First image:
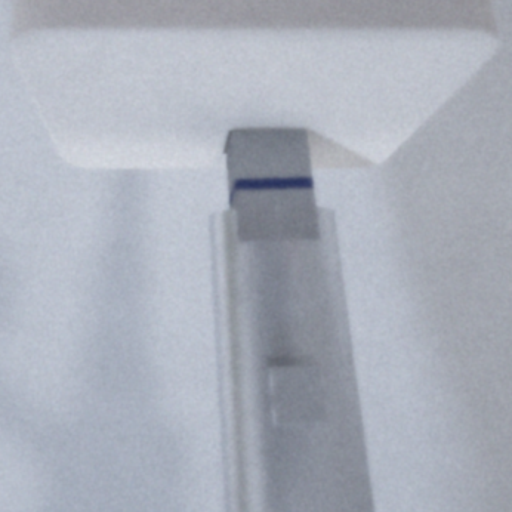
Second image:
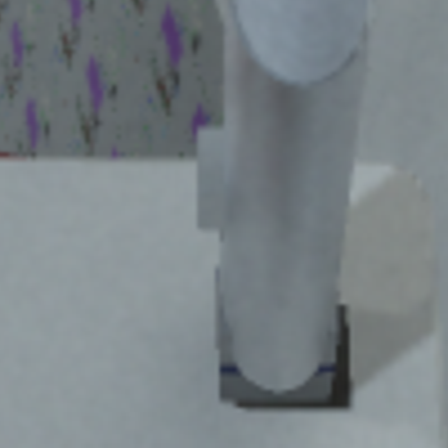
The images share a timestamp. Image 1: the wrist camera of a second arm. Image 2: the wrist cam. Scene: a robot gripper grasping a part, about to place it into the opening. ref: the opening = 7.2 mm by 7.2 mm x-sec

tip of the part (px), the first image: (264, 141)
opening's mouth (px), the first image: (262, 142)
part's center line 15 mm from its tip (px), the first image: (279, 306)
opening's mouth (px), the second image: (292, 355)
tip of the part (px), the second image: (272, 353)
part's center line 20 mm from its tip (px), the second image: (284, 196)
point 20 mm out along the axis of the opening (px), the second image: (316, 209)
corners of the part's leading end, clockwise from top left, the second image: (217, 304), (325, 304), (329, 403), (218, 403)
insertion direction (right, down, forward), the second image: [-0.02, 0.47, 0.88]
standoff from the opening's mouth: 0.3 mm
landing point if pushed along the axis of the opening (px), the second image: (272, 355)
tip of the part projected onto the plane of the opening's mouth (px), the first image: (264, 138)
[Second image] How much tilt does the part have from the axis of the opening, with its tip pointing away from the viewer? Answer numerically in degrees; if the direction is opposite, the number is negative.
-1
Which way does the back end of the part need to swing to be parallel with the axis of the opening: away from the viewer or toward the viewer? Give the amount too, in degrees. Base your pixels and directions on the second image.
1 degree toward
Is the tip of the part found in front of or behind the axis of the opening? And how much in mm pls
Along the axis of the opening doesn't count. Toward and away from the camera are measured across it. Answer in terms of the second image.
0.2 mm in front
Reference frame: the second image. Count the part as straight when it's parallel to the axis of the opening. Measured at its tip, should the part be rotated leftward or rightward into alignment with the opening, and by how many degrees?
Leftward, 2°
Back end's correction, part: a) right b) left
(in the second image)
a
